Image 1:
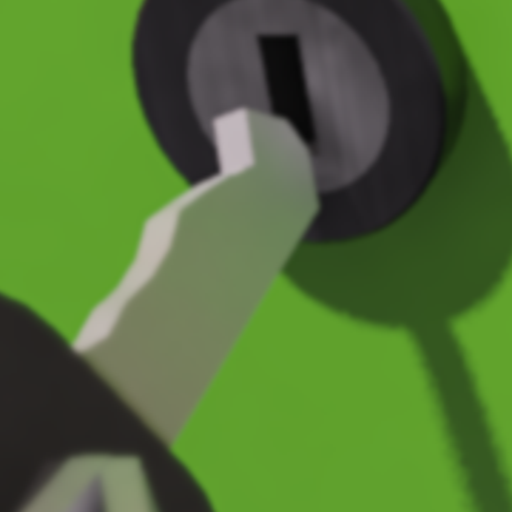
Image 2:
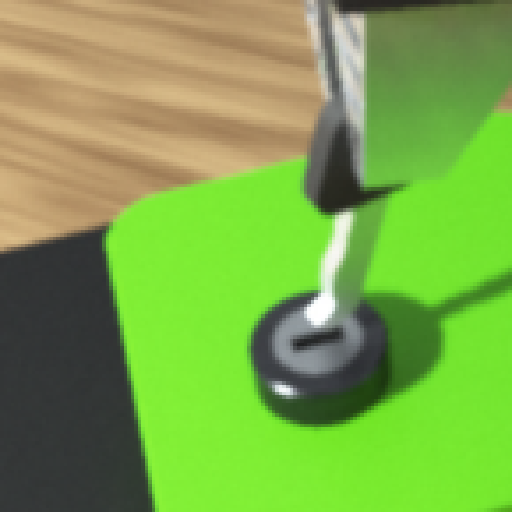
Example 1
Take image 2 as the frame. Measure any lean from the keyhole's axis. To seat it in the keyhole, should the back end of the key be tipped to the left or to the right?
left
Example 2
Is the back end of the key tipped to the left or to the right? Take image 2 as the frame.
right
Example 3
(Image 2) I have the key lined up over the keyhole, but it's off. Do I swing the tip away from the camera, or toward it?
Toward the camera.
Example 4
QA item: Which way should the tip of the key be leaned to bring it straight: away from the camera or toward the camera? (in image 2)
The tip should be leaned 5° toward the camera.
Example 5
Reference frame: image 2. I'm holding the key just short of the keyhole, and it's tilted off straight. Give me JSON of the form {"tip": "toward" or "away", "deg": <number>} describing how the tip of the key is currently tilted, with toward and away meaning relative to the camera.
{"tip": "away", "deg": 5}
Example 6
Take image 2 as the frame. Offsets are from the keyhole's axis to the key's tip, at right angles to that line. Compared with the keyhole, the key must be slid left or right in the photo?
Left
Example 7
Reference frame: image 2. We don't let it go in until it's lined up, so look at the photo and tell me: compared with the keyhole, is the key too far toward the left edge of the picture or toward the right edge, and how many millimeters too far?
Toward the right edge, 2.3 mm
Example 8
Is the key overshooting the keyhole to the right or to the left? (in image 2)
right
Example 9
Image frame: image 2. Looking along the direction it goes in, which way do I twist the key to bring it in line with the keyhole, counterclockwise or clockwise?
Twist it 22° clockwise.
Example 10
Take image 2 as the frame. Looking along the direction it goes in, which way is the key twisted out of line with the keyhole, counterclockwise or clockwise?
It's twisted 22° counterclockwise out of line.
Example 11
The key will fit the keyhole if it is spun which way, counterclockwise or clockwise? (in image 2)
clockwise
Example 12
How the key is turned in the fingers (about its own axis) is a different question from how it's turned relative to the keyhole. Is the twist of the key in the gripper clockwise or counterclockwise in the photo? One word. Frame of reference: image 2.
counterclockwise
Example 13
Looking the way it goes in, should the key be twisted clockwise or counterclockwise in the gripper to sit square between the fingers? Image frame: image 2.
It should be twisted clockwise in the gripper.
